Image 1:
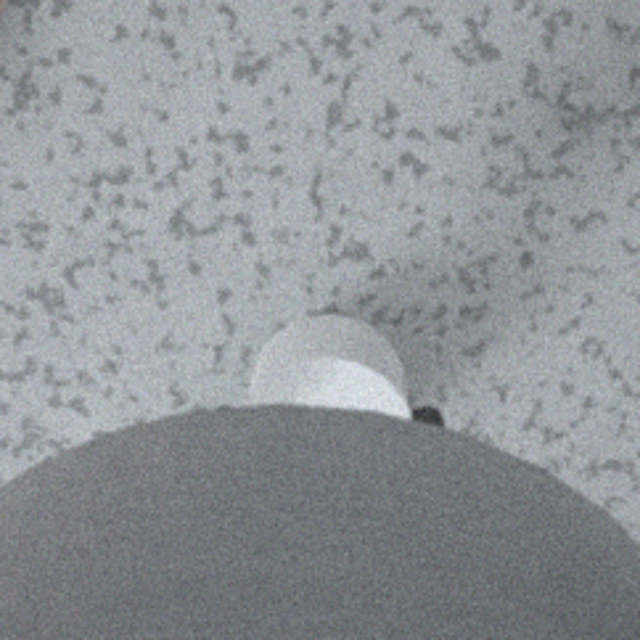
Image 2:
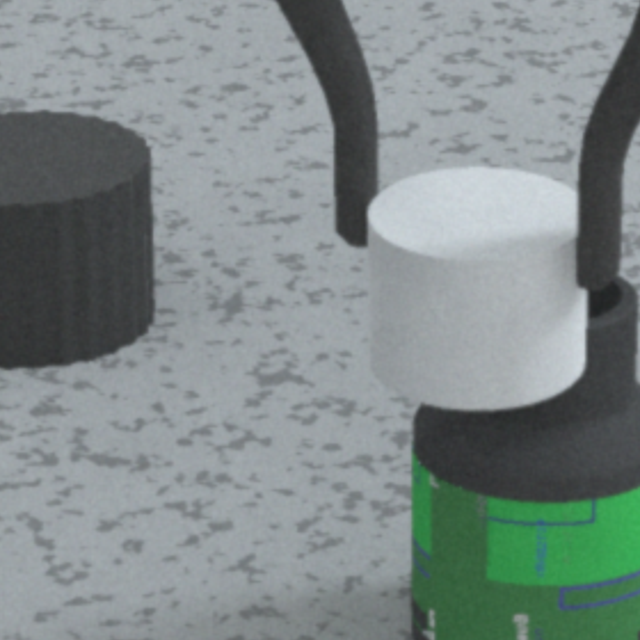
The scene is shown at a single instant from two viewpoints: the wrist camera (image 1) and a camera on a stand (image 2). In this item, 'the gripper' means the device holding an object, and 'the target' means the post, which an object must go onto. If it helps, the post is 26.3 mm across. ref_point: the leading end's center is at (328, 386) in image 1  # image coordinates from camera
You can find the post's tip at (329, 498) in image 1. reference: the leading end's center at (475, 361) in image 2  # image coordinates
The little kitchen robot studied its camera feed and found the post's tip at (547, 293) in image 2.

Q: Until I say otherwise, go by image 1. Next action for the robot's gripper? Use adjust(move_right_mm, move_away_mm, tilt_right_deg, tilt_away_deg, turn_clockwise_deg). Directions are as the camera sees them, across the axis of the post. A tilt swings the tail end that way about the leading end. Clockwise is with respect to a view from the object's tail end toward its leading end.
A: adjust(0.2, 27.7, 1, 2, 0)
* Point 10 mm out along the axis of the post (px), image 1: (329, 526)
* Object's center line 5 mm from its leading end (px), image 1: (328, 396)
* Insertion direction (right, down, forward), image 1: [-0.03, -0.43, 0.90]
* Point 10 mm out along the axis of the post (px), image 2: (549, 230)
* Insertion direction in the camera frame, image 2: [0.05, 0.90, 0.44]
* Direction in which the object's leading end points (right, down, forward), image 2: [0.05, 0.88, 0.48]
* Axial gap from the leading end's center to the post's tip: 0.8 mm
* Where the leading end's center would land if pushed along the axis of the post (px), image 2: (475, 366)
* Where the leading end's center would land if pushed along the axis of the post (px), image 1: (328, 384)
